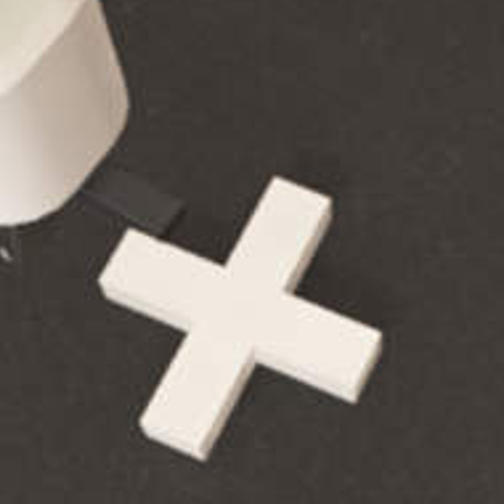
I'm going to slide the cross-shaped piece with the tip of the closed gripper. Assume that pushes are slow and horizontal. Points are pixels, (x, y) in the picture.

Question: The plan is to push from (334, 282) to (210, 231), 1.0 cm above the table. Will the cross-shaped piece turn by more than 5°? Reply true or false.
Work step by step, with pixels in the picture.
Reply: In the picture, it goes mostly left.
The center of mass is at (240, 314).
The push's line passes above the center of mass.
Pushing left, above the center of mass, turns it counterclockwise.
Answer: true
